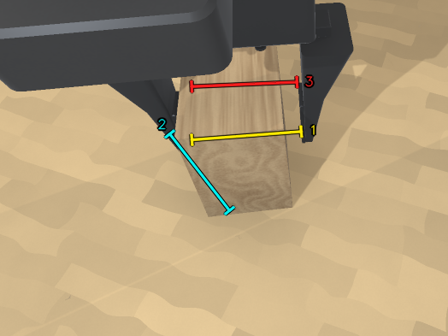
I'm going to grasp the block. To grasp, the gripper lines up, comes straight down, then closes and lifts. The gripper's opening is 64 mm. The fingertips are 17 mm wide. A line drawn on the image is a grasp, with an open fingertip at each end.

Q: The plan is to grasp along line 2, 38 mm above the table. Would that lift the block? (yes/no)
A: no
